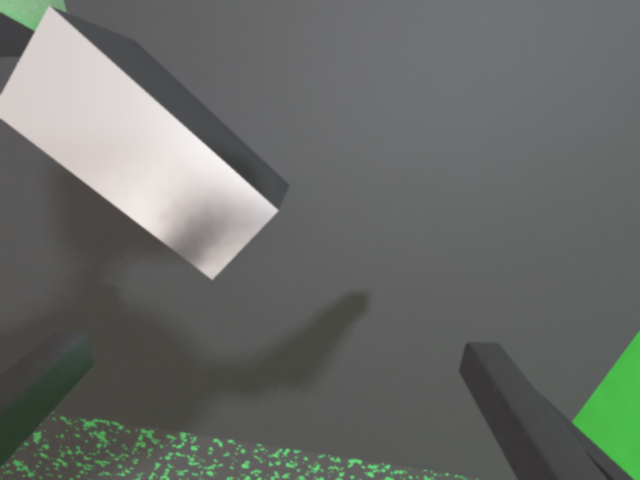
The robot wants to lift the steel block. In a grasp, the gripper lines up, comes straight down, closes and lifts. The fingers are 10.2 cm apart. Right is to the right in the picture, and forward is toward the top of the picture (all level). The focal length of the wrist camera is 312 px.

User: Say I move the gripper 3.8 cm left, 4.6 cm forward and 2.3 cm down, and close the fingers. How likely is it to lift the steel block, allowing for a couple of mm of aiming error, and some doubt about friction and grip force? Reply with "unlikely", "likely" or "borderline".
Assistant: unlikely

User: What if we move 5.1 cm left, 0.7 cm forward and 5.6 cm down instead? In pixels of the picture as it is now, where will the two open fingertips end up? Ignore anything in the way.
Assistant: (57, 246) and (293, 252)

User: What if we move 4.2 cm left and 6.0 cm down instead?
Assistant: (89, 257) and (314, 262)

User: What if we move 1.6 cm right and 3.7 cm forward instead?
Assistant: (118, 221) and (556, 232)

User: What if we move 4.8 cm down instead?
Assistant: (169, 269) and (413, 275)

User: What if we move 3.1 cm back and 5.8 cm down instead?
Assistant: (189, 317) and (400, 322)

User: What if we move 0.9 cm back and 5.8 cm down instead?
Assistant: (182, 277) and (405, 282)
